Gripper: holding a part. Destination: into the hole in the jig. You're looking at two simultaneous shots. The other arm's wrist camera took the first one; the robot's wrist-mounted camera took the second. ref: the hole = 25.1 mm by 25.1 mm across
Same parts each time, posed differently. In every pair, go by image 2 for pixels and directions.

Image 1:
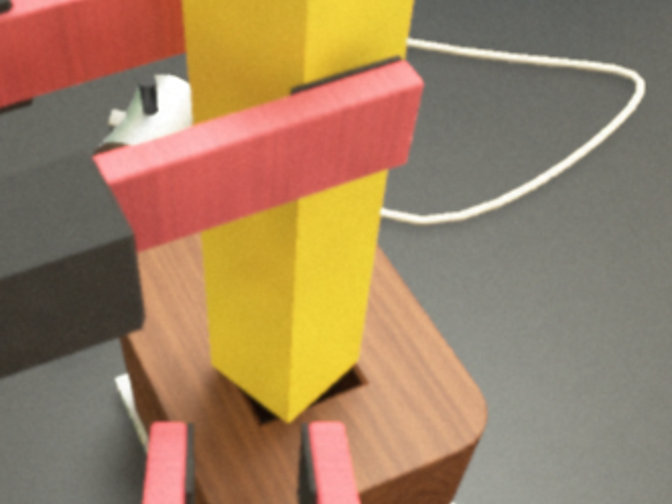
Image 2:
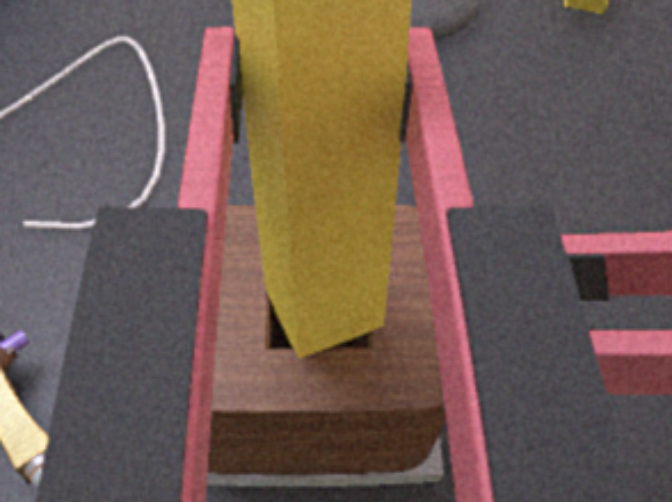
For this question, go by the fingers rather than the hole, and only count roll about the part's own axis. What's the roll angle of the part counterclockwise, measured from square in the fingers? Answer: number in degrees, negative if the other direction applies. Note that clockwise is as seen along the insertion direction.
22
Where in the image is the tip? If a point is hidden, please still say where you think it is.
(323, 309)

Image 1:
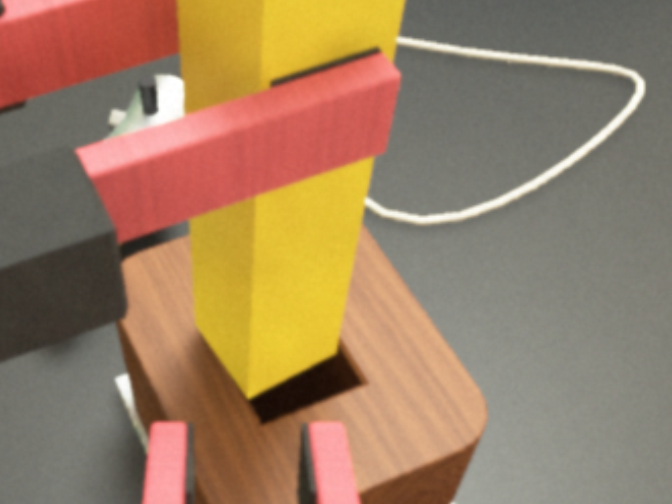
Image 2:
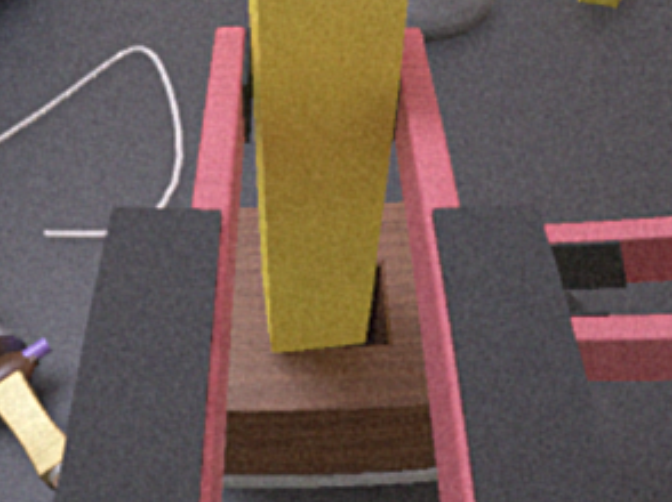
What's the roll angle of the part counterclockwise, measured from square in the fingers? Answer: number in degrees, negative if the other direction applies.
7
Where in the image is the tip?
(311, 312)

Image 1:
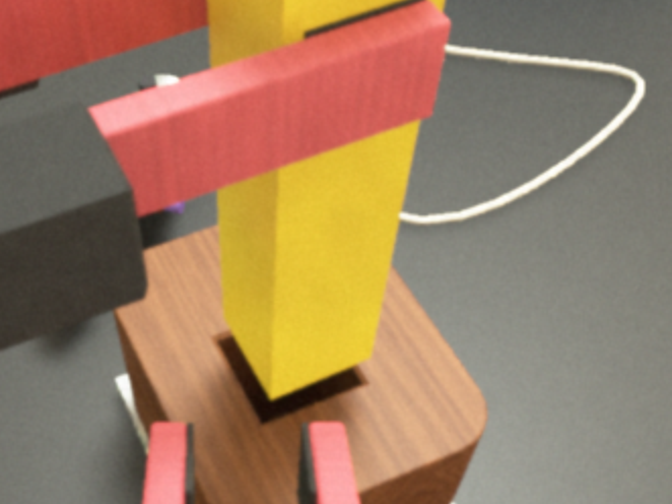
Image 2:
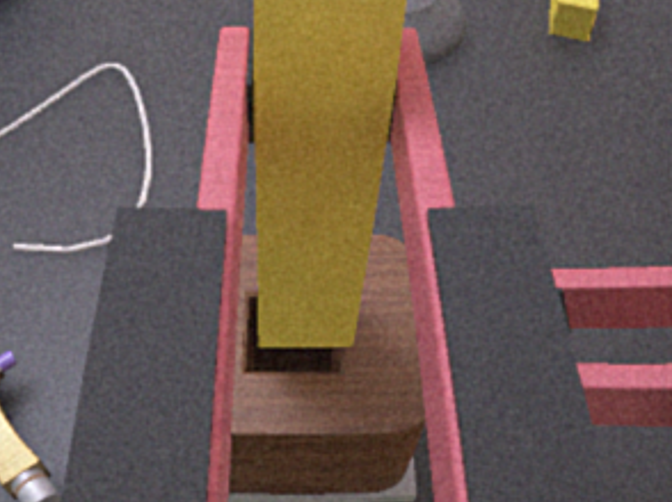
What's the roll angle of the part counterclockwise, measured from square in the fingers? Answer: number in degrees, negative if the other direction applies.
1
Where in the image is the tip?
(304, 310)
